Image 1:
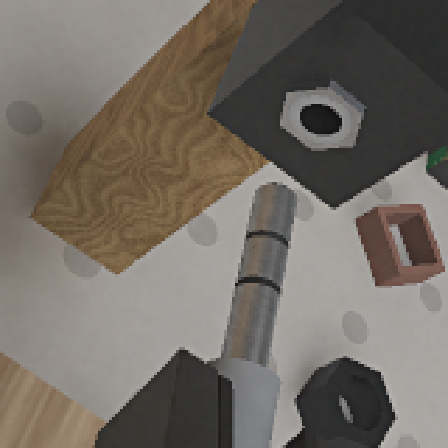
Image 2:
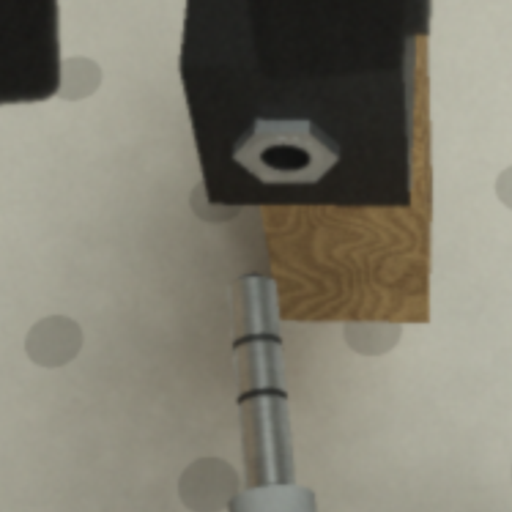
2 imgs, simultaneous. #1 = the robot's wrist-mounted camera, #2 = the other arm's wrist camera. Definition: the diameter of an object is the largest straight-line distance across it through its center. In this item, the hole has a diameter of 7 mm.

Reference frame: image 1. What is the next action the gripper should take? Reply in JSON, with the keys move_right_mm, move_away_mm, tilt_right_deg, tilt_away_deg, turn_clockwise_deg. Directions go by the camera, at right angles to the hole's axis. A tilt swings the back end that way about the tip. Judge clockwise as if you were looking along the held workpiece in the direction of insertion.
{"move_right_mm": 2.9, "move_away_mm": 1.4, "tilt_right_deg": -6, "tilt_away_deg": -7, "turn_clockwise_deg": 0}
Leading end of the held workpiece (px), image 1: (277, 191)
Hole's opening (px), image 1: (320, 119)
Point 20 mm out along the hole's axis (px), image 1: (292, 208)
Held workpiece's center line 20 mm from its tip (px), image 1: (254, 310)
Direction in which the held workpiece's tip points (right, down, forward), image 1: [0.18, -0.89, 0.41]
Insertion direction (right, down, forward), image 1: [0.27, -0.81, 0.52]
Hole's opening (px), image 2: (285, 157)
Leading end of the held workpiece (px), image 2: (251, 280)
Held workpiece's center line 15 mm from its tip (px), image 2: (261, 386)
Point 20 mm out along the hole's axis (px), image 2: (275, 287)
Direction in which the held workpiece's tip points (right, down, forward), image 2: [-0.12, -0.86, 0.49]
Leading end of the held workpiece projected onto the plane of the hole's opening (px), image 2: (261, 157)
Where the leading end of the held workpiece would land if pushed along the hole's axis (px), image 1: (305, 107)
